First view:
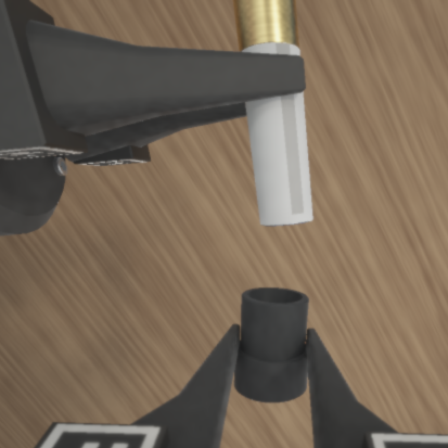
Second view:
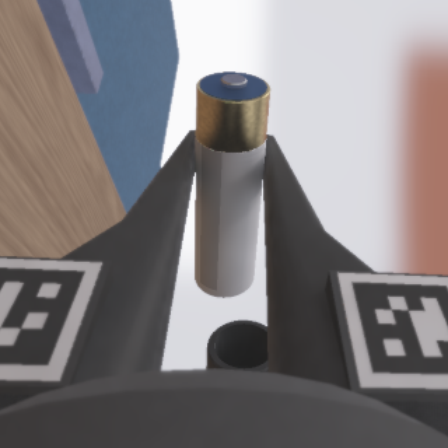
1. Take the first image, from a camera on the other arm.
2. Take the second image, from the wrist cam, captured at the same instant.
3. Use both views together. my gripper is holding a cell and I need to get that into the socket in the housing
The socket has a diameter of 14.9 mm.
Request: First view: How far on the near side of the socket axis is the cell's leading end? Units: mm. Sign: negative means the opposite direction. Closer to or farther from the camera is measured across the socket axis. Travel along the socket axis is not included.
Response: -6

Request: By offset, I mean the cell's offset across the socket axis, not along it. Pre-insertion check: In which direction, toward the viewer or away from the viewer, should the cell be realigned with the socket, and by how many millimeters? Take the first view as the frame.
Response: Toward the viewer, 6 mm

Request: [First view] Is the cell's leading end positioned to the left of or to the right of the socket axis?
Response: Right

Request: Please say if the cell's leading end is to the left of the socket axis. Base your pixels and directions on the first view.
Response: No

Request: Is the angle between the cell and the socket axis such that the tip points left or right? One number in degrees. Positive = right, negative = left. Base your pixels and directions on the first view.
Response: 9.5

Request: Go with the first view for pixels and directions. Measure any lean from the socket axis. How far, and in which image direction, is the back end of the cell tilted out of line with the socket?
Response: 9.5° to the left

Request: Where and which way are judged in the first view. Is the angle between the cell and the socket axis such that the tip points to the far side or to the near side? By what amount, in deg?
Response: Far side, 0.1°
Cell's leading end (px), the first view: (286, 222)
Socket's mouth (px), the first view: (275, 295)
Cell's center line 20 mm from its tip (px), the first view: (278, 141)
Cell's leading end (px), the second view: (224, 275)
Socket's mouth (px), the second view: (244, 344)
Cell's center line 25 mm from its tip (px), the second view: (228, 190)
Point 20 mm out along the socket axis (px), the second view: (249, 277)
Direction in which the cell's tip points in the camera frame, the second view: [-0.09, 0.87, 0.48]
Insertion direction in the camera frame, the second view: [-0.08, 0.94, 0.33]
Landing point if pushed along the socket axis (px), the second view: (221, 338)
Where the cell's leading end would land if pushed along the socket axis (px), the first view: (282, 290)
